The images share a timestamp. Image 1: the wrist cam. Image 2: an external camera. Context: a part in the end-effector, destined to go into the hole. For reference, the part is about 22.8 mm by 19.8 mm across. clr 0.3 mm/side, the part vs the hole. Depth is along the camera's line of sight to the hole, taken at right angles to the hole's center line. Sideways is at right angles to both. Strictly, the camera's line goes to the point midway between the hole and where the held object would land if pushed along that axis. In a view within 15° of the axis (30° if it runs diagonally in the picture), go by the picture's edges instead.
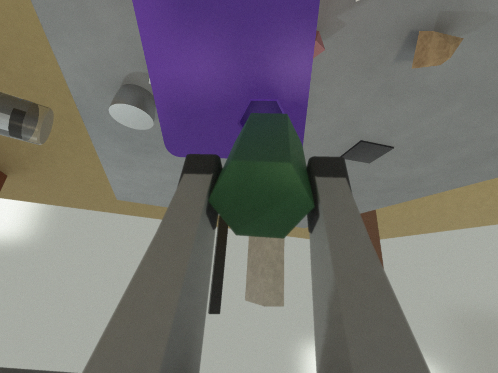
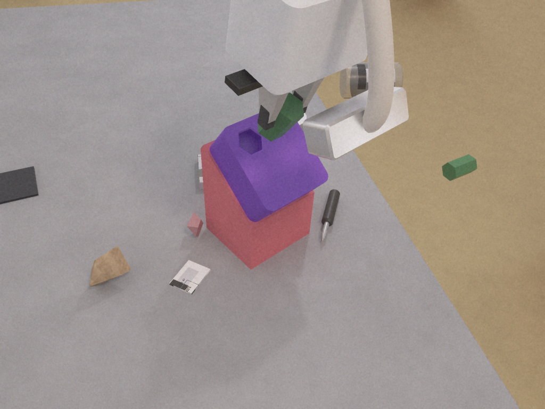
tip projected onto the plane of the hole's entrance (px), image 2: [250, 146]
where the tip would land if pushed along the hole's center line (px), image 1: [269, 114]
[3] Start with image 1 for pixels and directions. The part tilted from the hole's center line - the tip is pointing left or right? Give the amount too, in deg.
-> 2° right
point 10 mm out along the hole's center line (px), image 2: [255, 136]
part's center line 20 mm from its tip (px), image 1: [264, 170]
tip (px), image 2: [269, 128]
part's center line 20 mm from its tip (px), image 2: [281, 116]
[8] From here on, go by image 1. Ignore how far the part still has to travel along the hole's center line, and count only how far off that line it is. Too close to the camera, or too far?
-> Too close.
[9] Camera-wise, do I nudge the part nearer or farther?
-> farther
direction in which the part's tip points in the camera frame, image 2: [-0.44, 0.30, 0.85]
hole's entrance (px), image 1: [263, 123]
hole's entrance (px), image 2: [251, 141]
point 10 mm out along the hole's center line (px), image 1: [262, 129]
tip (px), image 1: [268, 142]
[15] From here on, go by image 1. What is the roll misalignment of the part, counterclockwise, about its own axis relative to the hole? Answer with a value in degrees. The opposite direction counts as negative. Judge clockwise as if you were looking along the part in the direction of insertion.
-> 0
